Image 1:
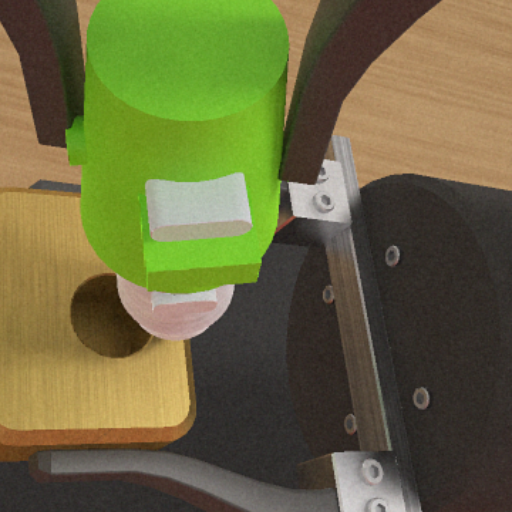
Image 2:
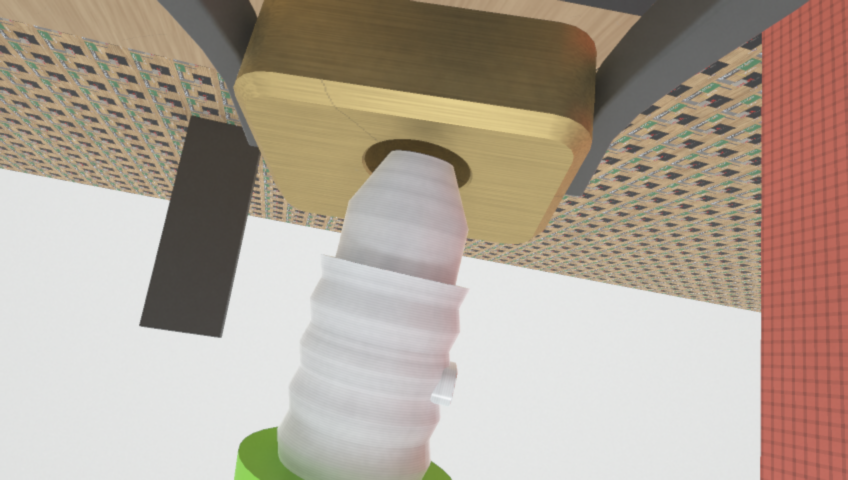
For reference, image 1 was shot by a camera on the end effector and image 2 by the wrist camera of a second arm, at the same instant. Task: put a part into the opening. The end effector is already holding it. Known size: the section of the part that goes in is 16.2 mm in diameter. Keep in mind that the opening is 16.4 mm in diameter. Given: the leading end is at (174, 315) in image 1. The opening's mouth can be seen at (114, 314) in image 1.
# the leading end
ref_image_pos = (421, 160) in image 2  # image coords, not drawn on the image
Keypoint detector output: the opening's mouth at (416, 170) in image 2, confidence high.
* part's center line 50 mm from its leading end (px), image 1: (181, 167)
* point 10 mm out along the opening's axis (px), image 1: (130, 296)
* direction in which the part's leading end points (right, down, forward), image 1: [-0.04, 0.43, 0.90]
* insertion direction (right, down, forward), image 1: [-0.36, 0.37, 0.86]
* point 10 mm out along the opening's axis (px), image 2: (405, 229)
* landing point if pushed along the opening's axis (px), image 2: (426, 133)
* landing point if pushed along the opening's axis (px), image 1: (166, 322)
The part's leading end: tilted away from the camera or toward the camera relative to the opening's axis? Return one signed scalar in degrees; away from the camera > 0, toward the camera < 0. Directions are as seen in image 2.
-19
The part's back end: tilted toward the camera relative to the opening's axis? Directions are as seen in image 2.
no
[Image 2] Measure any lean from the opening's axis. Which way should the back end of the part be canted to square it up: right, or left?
It should be canted right.
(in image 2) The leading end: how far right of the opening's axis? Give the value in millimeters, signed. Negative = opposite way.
0.4
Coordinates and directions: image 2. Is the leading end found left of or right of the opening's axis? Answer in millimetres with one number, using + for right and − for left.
0.4
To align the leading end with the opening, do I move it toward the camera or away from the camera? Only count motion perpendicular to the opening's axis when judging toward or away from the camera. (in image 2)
away
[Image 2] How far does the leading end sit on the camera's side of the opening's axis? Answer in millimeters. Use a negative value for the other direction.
10.5
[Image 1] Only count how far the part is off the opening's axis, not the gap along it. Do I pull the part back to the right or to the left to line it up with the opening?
left
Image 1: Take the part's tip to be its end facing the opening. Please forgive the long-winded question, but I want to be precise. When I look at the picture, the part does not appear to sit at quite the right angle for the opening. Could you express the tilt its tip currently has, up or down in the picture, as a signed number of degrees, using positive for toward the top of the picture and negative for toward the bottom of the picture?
-2°
